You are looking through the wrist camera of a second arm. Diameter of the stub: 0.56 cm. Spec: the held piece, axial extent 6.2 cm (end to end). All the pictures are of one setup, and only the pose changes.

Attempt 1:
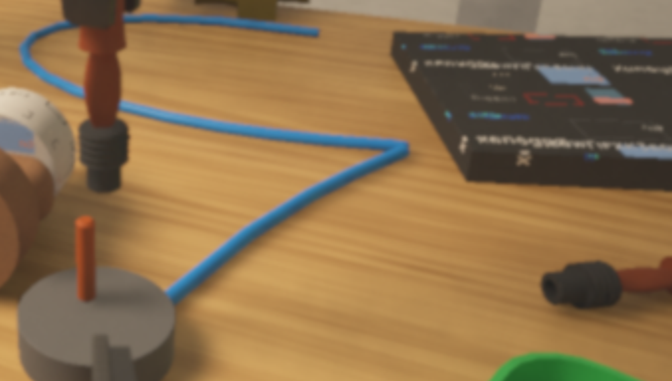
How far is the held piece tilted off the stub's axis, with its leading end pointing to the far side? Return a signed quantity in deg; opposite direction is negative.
1

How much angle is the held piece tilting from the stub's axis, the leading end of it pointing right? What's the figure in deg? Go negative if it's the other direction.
0

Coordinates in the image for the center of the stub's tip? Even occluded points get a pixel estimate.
[85, 219]

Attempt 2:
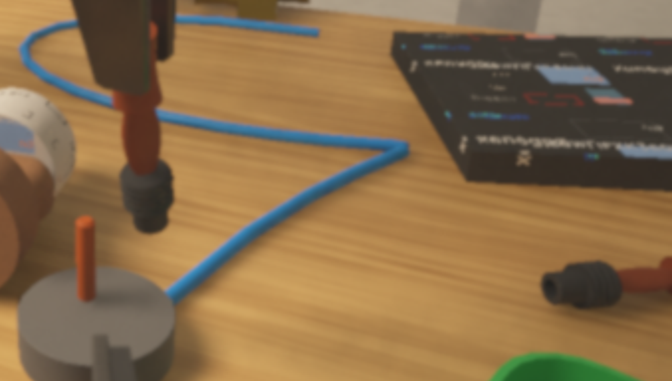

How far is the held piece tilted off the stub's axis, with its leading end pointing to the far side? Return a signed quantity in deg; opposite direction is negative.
12

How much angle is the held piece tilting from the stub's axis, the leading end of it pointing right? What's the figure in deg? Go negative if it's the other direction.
6

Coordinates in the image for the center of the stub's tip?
[85, 219]

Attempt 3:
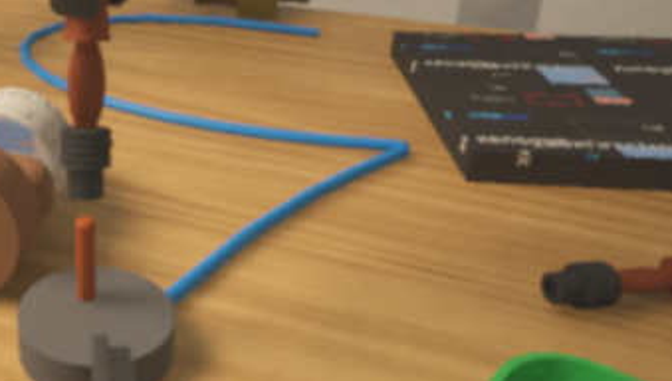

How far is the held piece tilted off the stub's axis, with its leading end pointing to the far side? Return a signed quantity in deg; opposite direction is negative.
-17

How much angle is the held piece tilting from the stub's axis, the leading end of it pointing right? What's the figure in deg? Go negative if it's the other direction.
-1

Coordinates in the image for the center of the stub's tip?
[85, 219]

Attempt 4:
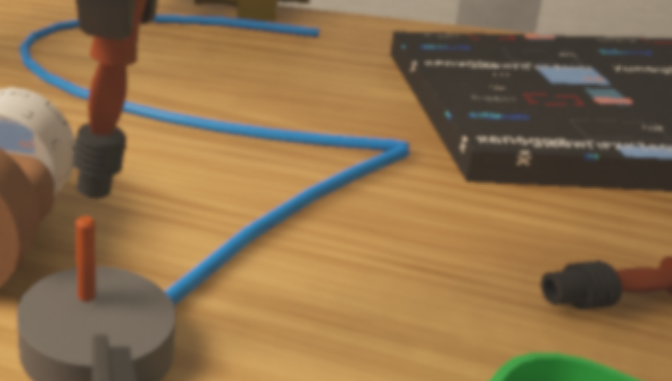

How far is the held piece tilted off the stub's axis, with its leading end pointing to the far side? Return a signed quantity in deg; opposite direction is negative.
4

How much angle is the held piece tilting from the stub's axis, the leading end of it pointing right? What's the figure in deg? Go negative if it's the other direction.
-8

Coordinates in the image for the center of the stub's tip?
[85, 219]

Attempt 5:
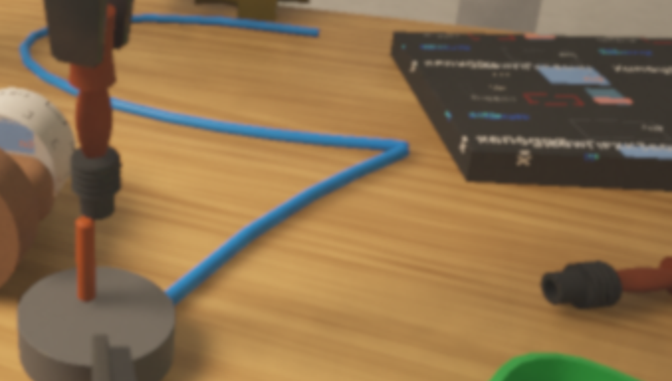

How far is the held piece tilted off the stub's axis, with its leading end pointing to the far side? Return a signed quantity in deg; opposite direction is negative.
5

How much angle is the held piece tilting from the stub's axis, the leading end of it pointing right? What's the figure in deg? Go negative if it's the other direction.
1

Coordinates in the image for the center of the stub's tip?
[85, 219]

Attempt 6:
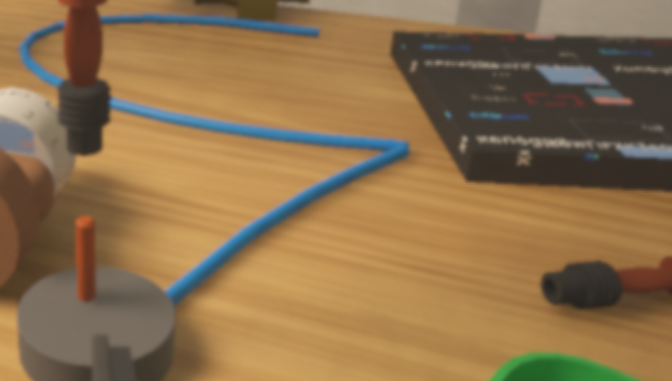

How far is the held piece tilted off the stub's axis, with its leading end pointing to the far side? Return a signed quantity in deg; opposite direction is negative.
0

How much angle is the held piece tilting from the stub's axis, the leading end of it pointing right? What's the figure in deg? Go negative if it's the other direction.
0

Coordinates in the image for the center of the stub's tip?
[85, 219]

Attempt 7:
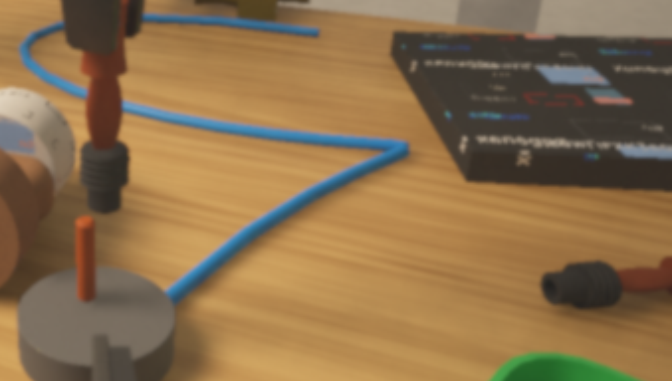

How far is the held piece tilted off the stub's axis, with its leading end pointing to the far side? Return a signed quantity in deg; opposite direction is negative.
0

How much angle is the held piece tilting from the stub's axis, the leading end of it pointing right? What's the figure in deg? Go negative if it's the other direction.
0

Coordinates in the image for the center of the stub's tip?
[85, 219]

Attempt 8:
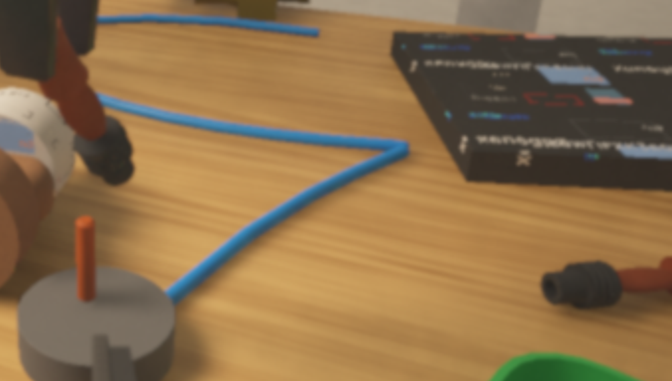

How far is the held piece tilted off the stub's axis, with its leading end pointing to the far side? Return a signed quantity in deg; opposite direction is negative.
28

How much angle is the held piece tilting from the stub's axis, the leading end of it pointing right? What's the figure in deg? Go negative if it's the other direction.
19

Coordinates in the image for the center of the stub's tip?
[85, 219]
